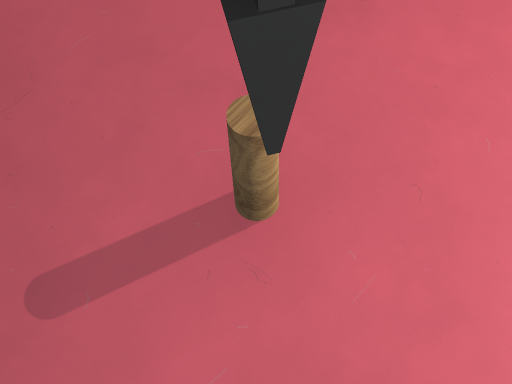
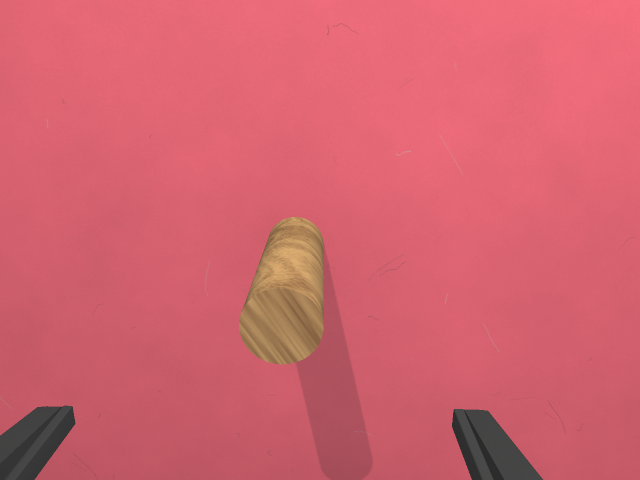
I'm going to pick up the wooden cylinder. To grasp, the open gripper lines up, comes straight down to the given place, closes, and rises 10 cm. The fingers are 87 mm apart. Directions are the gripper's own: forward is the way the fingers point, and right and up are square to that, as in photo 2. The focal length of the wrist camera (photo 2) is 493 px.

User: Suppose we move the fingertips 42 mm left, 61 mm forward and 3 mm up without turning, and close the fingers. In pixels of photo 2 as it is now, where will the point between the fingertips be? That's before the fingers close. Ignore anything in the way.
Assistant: (161, 294)

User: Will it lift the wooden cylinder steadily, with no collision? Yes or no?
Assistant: No
